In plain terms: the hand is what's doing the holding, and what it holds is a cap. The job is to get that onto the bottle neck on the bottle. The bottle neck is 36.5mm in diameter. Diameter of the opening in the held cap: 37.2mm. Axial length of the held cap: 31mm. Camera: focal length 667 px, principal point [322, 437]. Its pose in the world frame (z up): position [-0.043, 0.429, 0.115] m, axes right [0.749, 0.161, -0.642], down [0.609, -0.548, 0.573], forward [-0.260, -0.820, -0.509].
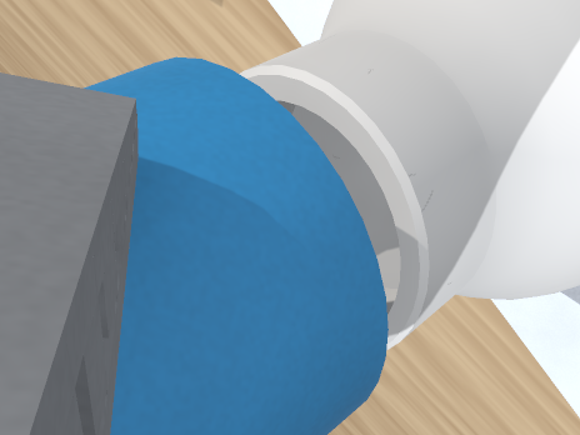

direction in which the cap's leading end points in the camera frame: [0.65, -0.56, 0.51]
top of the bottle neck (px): [300, 231]
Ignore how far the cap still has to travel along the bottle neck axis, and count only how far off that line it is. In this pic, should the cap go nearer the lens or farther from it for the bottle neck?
Farther
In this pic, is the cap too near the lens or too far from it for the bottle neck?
Too near
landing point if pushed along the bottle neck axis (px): [303, 224]
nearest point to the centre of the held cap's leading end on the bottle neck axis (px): [237, 271]
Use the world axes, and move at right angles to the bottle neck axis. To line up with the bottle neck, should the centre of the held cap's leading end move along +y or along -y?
-y
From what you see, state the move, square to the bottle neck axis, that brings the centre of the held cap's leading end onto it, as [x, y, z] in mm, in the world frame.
[-0.2, -1.1, 0.0]
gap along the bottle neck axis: 11 mm
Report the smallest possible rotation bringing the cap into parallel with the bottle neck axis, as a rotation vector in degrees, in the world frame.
[0, 0, 0]
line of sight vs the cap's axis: 56 deg
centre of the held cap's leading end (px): [239, 264]
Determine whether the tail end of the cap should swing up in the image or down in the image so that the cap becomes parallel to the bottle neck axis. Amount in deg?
1 deg down
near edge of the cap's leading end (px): [352, 193]
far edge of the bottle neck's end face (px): [234, 272]
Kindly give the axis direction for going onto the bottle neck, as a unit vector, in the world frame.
[0.00, 0.00, -1.00]
